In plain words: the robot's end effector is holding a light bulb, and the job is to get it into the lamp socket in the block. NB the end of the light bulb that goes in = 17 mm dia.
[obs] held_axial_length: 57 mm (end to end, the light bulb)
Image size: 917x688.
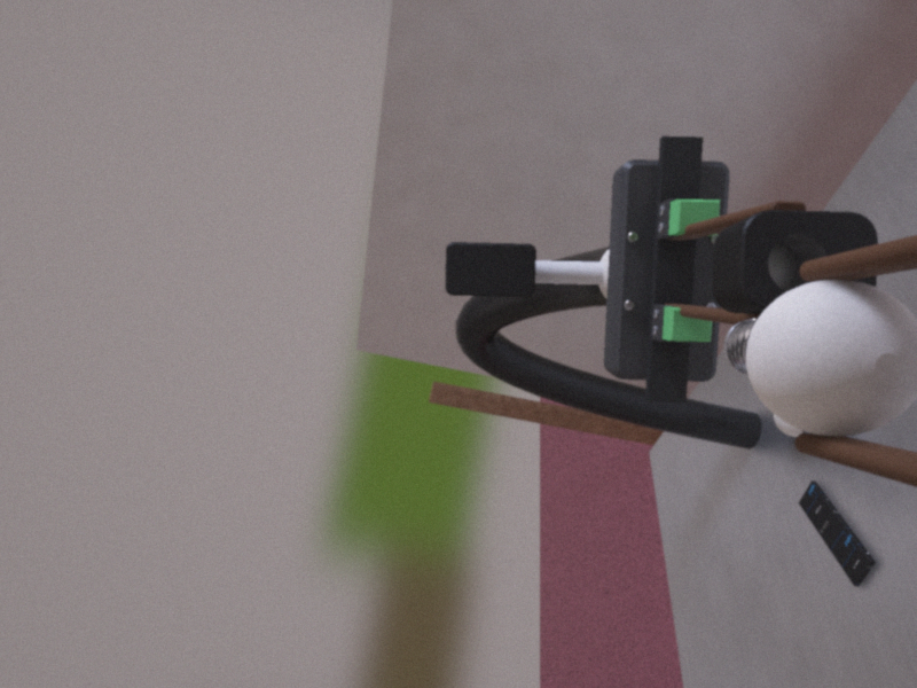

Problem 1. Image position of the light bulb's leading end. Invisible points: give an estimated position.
(749, 346)
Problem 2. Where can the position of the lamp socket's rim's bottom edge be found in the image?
(801, 292)
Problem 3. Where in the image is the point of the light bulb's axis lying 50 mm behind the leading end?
(863, 362)
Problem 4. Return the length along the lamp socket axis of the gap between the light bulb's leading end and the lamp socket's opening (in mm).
1.5 mm
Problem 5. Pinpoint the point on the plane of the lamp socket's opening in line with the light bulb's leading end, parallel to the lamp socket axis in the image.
(747, 346)
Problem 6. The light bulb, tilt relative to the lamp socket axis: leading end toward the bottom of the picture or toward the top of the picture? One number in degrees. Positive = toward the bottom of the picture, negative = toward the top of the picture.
-5
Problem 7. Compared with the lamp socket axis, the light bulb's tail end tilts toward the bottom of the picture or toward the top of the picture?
down
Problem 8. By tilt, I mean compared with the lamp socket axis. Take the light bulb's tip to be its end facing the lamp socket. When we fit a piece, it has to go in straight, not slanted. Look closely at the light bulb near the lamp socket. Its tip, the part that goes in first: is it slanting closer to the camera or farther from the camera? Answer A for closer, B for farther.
A
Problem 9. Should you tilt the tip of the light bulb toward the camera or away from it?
away
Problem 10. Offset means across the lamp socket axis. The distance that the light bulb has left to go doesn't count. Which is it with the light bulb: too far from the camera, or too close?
Too close to the camera, 18.6 mm.
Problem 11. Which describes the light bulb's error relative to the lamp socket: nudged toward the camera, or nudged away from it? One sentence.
It's nudged toward the camera.
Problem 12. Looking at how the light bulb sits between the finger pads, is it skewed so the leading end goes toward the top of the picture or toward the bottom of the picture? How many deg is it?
up, 4°
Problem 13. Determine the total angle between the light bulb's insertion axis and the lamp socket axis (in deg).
6°
